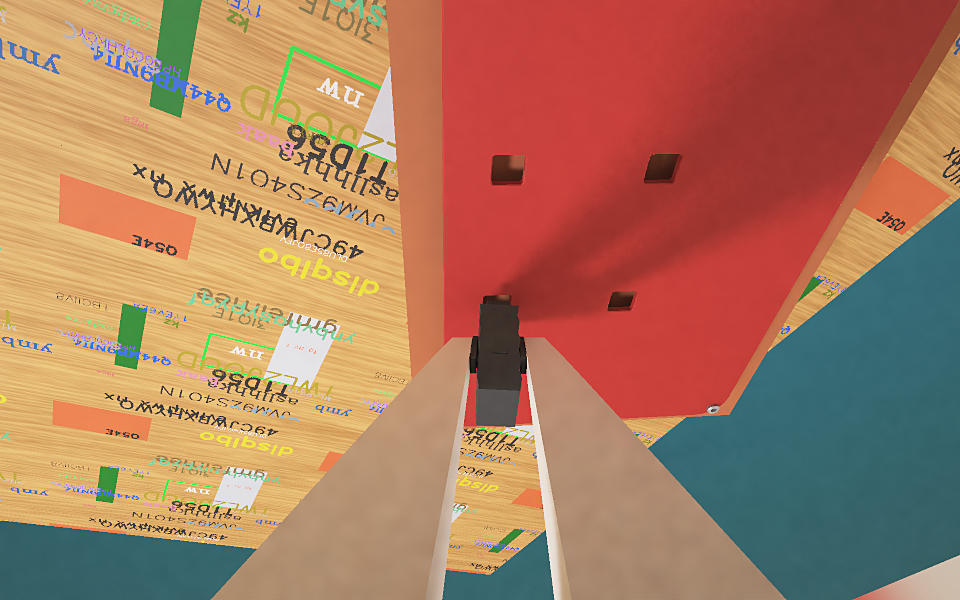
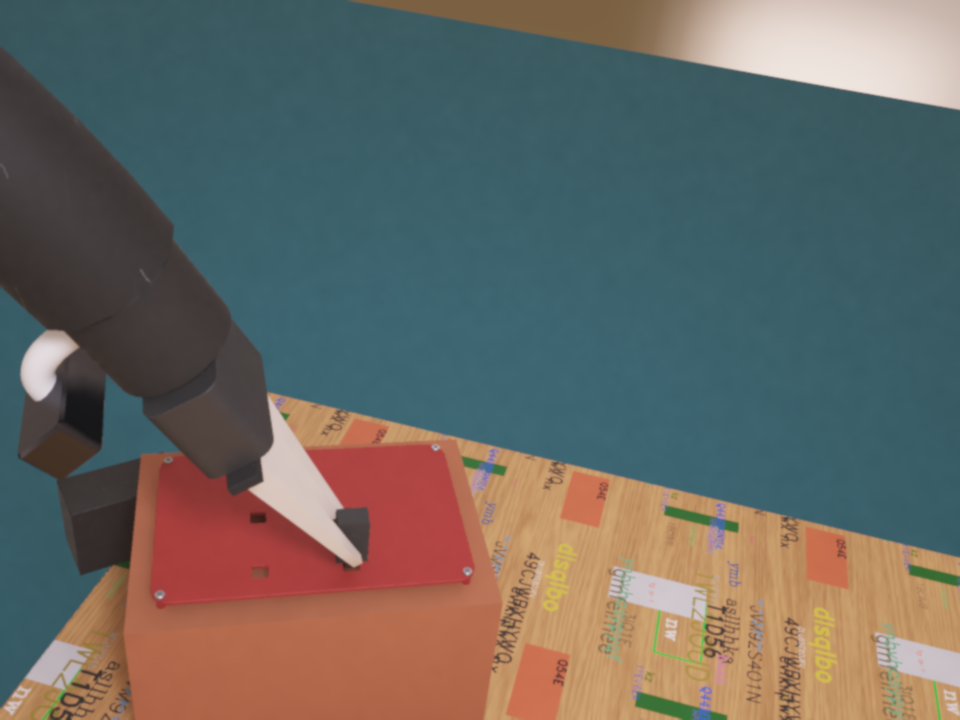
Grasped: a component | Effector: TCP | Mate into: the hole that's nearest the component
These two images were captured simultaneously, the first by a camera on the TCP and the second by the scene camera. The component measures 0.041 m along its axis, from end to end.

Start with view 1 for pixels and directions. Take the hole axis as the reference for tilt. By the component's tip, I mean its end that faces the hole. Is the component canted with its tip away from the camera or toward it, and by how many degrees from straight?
Tip away from the camera, 2°

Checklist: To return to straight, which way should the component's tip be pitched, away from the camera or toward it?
The tip should be pitched 2° toward the camera.

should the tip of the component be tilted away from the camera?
no

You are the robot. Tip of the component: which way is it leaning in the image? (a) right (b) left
a

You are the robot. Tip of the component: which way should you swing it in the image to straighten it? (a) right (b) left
b
